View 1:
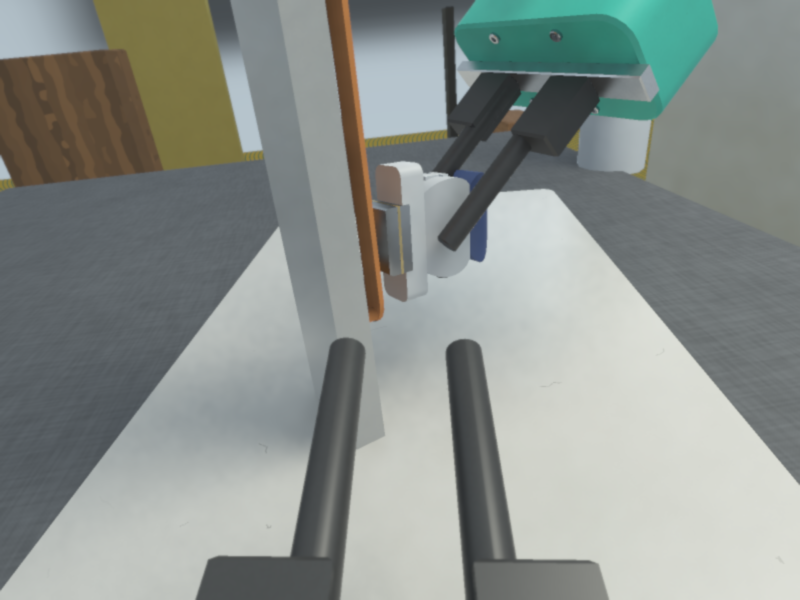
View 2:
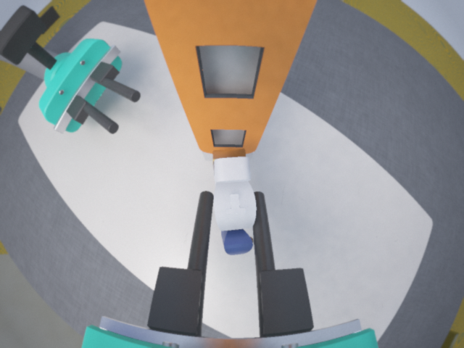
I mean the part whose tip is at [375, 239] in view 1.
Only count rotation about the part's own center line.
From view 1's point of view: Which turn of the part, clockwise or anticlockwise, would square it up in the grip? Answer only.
clockwise
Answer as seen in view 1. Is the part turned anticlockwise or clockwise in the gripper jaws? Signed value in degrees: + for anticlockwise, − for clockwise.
+5
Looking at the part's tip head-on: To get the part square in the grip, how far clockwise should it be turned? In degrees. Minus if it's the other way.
+5
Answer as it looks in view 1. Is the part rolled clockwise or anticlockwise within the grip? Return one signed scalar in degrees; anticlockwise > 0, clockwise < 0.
+5
